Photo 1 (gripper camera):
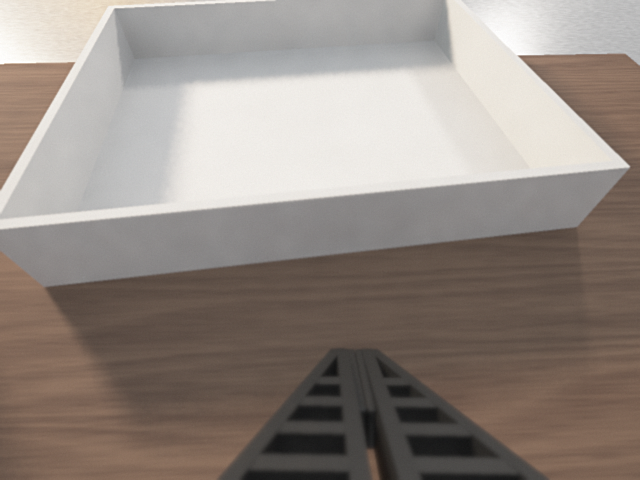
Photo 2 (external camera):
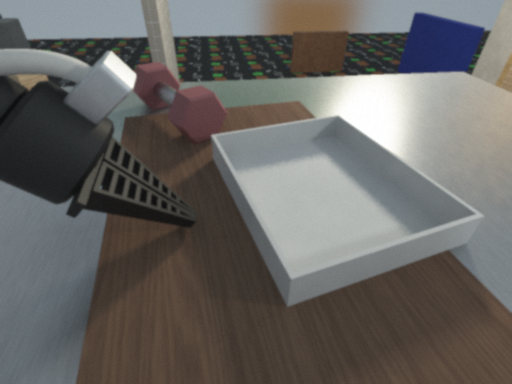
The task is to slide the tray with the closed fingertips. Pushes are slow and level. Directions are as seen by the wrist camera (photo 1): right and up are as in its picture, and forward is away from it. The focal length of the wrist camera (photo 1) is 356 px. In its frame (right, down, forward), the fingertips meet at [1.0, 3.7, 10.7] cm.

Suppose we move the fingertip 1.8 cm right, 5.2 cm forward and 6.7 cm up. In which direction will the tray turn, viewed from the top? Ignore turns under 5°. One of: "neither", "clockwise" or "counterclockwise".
counterclockwise
